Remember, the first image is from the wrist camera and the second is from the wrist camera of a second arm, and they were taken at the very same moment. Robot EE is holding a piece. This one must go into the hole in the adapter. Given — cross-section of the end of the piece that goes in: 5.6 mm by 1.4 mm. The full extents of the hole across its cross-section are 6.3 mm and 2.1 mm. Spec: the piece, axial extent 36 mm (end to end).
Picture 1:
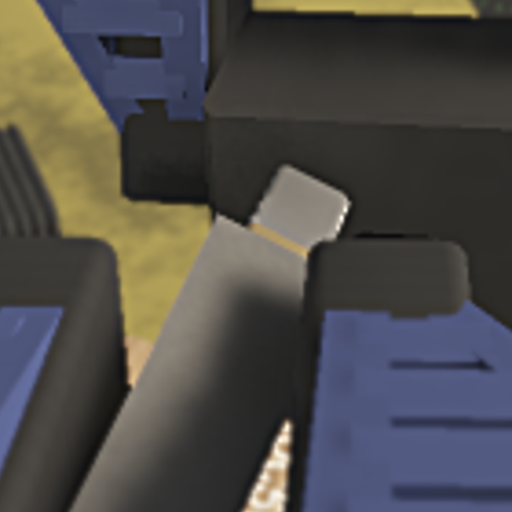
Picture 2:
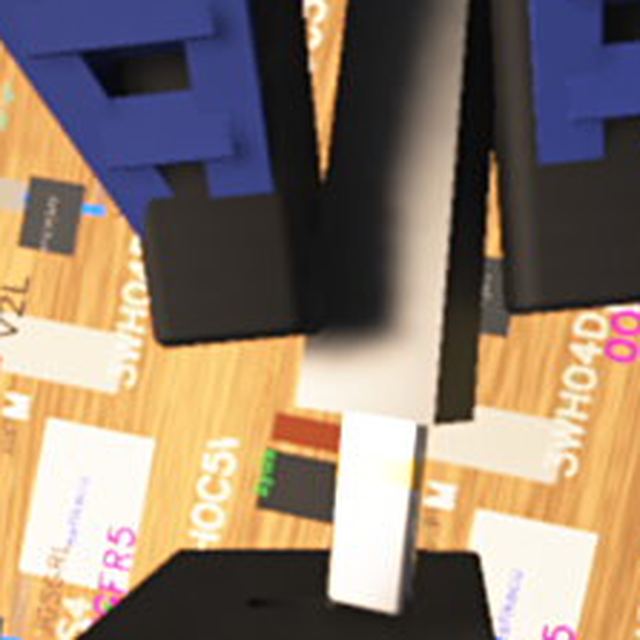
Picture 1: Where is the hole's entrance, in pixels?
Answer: (394, 247)

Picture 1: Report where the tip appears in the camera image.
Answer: (312, 187)

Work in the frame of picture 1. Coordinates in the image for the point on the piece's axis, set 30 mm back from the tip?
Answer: (161, 501)

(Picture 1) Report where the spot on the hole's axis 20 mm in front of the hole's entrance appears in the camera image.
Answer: (366, 440)

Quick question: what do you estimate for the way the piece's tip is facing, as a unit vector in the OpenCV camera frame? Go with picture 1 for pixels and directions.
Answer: [0.25, -0.42, 0.87]

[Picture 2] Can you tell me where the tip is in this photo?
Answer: (368, 603)

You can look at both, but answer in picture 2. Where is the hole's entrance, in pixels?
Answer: (291, 602)

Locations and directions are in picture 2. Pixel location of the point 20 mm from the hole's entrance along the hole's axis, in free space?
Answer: (282, 294)

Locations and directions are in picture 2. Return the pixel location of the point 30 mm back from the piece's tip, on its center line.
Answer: (418, 74)

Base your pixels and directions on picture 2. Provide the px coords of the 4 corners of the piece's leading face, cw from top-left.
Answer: (323, 597), (335, 592), (413, 611), (402, 615)

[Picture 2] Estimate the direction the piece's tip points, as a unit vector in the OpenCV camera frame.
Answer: [-0.10, 0.97, 0.23]

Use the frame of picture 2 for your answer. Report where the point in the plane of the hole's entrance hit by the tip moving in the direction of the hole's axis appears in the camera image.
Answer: (368, 627)

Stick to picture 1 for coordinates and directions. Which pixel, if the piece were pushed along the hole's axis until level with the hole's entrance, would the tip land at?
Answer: (315, 176)

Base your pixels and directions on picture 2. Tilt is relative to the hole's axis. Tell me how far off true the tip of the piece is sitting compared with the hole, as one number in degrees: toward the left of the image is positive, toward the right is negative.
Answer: 6°

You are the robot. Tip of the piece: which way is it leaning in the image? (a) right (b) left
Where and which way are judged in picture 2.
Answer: b

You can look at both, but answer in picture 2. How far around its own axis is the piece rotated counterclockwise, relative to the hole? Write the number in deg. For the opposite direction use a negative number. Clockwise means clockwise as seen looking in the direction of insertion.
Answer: -25

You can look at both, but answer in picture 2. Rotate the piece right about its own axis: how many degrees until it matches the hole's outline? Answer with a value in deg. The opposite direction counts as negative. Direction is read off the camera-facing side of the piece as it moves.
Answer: 25

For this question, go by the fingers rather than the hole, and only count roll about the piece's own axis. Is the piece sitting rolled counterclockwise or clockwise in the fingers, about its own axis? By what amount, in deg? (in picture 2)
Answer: Clockwise, 24 degrees

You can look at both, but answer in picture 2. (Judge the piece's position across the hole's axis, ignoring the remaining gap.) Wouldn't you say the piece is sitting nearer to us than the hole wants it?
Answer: Yes

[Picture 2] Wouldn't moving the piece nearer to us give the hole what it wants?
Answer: No
